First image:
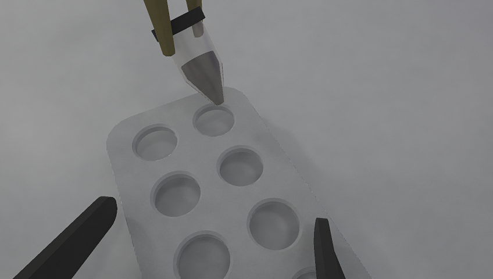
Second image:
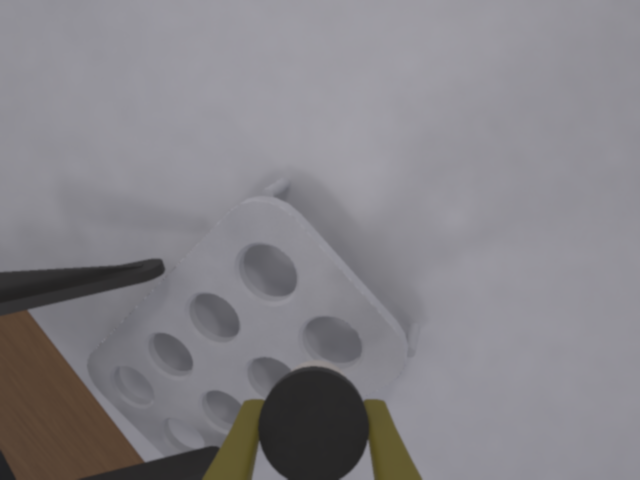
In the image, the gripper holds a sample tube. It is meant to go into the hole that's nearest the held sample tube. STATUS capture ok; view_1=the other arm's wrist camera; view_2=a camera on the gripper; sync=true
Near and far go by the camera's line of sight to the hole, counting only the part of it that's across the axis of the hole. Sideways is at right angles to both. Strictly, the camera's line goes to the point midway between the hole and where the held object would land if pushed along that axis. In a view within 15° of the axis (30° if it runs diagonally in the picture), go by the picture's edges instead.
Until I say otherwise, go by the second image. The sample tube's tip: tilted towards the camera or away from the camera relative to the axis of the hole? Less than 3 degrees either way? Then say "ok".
away
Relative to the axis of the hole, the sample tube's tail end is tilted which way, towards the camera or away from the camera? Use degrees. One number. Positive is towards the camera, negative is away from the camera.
34
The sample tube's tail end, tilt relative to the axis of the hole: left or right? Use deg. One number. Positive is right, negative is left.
4
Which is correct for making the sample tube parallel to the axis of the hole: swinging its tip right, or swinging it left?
right
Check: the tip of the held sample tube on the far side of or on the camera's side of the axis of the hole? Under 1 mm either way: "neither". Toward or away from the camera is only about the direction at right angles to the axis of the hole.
far side
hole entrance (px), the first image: [214, 119]
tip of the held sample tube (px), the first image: [220, 104]
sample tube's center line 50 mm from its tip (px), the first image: [179, 25]
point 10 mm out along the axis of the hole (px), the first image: [212, 108]
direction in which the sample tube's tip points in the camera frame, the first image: [0.41, 0.80, 0.43]
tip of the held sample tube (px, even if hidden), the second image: [317, 382]
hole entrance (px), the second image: [330, 345]
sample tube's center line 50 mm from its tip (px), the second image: [313, 422]
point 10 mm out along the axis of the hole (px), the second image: [323, 360]
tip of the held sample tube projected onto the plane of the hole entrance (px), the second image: [330, 357]
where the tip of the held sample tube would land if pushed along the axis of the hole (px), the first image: [223, 121]
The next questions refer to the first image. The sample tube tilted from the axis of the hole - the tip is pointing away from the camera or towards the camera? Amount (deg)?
towards, 29 degrees
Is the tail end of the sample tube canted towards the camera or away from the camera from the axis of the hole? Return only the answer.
away
